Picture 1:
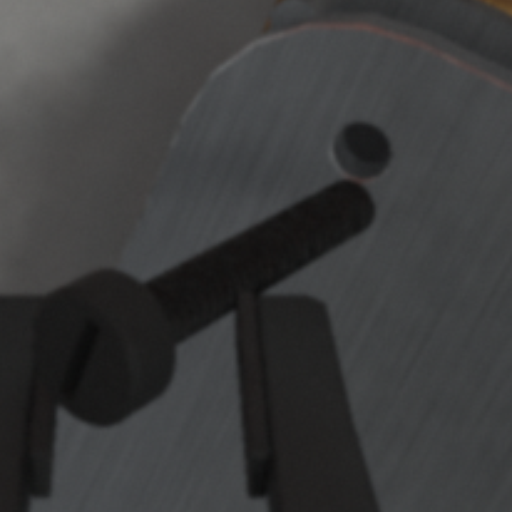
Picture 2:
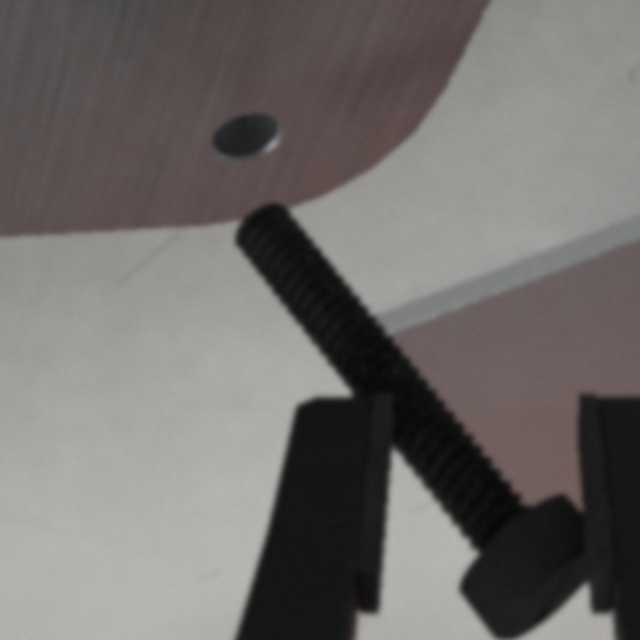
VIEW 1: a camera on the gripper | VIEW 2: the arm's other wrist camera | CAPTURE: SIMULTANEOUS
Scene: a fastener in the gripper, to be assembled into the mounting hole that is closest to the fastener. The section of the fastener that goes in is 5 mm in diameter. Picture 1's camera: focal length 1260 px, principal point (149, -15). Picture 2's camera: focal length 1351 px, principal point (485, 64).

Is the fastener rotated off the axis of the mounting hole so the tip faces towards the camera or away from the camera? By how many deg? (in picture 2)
towards, 1.3°
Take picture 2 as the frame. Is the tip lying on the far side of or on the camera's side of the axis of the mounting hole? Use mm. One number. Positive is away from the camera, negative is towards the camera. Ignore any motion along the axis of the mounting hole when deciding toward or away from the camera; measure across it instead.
-1.7
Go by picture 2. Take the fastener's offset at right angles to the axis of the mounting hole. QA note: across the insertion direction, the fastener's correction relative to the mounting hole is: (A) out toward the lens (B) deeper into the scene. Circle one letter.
B
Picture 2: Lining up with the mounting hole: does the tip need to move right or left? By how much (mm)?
right, 1.1 mm
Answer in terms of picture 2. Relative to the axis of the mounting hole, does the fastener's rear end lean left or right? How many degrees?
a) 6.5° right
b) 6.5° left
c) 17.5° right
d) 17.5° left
c
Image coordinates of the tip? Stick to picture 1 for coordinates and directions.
(351, 205)
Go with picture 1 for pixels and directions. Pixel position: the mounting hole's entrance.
(361, 152)
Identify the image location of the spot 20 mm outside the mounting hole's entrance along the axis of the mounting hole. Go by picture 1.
(312, 226)
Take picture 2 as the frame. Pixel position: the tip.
(259, 224)
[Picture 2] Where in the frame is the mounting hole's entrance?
(246, 138)
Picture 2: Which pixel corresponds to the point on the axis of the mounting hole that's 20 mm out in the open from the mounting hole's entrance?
(310, 337)
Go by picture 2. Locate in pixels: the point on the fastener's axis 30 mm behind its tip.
(496, 521)
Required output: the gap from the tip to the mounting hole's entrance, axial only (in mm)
9.9 mm
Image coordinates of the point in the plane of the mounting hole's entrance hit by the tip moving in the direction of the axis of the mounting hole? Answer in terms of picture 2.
(230, 130)
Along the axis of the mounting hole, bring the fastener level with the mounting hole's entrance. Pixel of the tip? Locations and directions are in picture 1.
(372, 170)
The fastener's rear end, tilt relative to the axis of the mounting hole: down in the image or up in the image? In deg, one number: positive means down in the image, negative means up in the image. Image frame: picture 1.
-0.4
